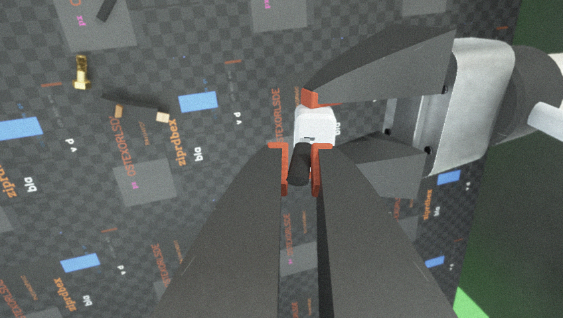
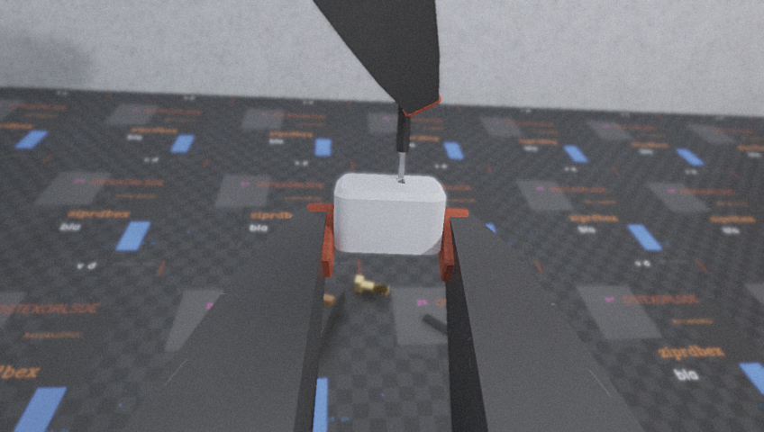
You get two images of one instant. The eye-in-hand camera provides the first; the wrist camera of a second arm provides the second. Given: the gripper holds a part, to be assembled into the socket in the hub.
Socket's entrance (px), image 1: (309, 139)
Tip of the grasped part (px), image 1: (305, 139)
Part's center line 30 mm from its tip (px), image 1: (298, 172)
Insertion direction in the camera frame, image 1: [0.02, -0.45, 0.89]
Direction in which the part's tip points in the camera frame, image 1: [0.14, -0.44, 0.89]
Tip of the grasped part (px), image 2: (400, 176)
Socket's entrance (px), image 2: (400, 180)
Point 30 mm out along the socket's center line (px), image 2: (408, 60)
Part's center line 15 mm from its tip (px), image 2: (404, 119)
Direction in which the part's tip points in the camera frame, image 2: [-0.05, 0.96, 0.26]
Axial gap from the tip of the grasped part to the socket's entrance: 0.4 mm
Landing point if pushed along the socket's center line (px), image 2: (400, 178)
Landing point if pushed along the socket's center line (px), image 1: (305, 139)
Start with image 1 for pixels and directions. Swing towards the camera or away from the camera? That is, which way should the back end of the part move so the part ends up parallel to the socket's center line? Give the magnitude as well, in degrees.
Away, 1 degree
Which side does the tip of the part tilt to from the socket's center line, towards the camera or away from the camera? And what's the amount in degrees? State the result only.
Away, 1 degree
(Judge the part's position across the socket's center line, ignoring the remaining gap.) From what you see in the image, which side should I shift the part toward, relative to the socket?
The right
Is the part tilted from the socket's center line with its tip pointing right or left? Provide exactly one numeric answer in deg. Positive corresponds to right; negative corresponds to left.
7
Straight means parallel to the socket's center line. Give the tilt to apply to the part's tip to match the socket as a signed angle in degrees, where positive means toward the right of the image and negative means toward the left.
-7°
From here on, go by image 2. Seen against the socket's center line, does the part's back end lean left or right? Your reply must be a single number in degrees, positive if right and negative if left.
0
